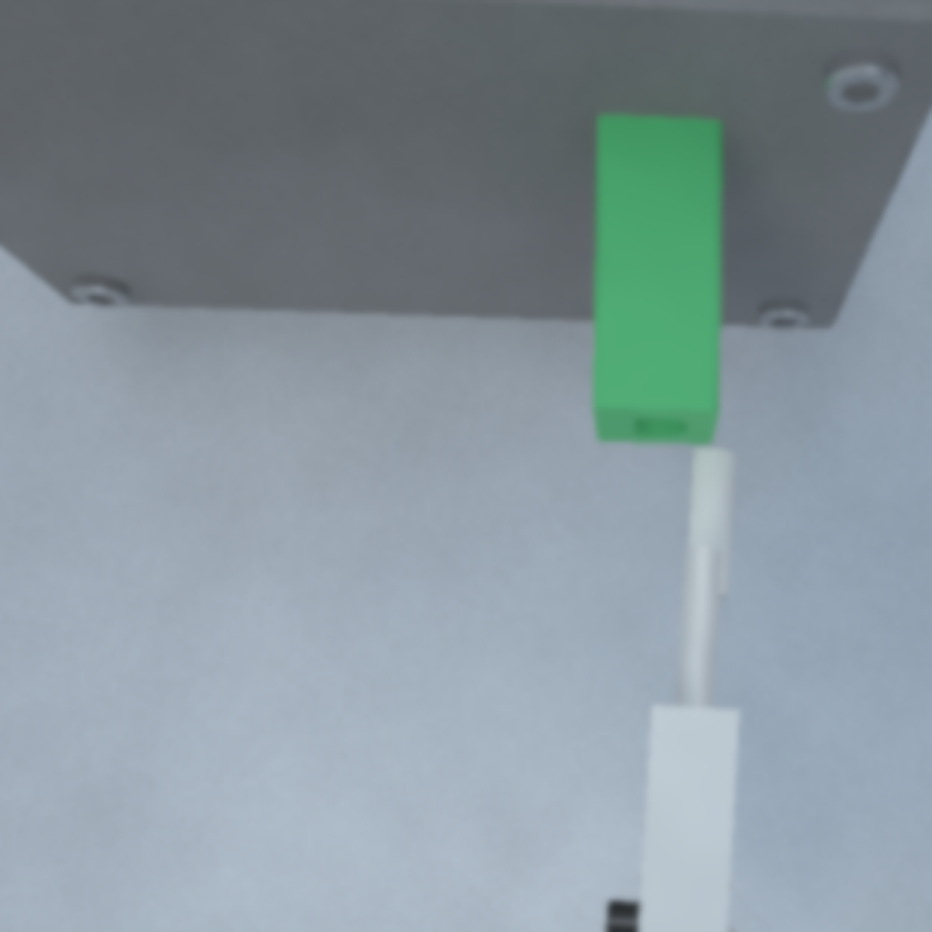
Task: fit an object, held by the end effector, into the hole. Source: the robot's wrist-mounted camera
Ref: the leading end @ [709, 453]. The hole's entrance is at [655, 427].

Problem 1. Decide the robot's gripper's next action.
Tilt the object's back end 3 degrees to the right, pivoting on its leading end. Roll it 2 degrees clockwise, as seen from its back end. Shift the object 4 mm to the left and 6 mm toward the viewer. Then push it straight in.
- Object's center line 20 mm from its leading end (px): [693, 733]
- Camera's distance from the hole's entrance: 8.1 cm
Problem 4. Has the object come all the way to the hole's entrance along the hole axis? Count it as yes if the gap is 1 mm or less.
Yes
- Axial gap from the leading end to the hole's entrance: 0 mm
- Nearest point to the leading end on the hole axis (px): [655, 430]
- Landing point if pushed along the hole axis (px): [709, 450]
